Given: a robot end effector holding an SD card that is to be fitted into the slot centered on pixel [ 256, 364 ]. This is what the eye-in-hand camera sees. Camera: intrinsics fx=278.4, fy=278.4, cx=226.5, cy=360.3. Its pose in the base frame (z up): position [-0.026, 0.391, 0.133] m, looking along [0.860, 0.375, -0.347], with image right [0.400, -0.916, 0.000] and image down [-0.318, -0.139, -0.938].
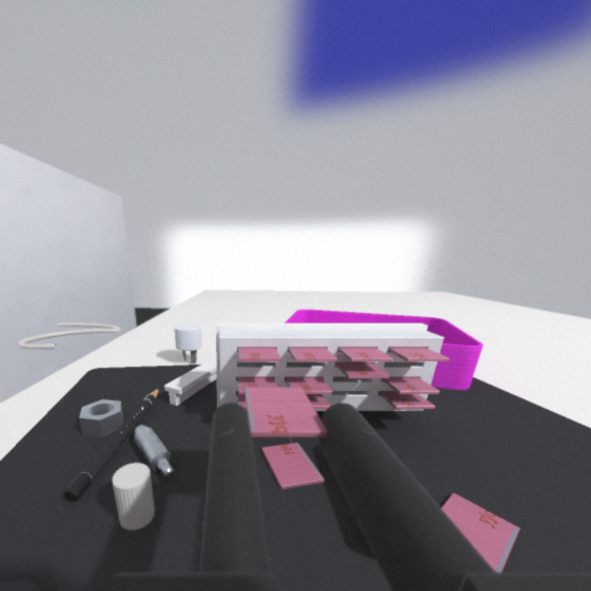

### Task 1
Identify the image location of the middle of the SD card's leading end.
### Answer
[273, 389]
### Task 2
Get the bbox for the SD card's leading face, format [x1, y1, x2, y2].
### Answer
[244, 387, 301, 391]
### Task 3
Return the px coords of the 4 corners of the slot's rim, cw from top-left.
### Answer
[236, 362], [275, 362], [275, 367], [236, 367]
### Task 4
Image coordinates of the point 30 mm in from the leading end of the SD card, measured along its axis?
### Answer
[287, 430]
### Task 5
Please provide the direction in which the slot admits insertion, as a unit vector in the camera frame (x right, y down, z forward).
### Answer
[0.00, -0.35, 0.94]
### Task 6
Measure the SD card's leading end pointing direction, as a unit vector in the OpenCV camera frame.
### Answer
[0.00, -0.35, 0.94]
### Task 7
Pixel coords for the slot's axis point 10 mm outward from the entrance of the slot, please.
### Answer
[257, 370]
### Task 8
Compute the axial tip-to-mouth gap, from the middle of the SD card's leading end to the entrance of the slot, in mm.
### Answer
64 mm
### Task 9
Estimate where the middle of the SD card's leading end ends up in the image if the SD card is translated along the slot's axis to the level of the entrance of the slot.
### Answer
[257, 344]
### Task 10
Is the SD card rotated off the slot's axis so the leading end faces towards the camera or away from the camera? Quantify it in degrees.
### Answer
0.0 degrees
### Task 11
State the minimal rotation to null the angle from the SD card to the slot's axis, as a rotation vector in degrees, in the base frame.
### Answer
[0, 0, 0]
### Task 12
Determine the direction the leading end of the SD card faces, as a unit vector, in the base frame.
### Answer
[0.92, 0.40, 0.00]
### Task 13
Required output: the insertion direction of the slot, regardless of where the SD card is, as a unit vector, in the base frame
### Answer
[0.92, 0.40, 0.00]
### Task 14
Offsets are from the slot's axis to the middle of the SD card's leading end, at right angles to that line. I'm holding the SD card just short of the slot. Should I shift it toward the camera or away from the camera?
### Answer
I should shift it away from the camera.
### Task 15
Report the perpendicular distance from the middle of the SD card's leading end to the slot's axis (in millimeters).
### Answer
14 mm
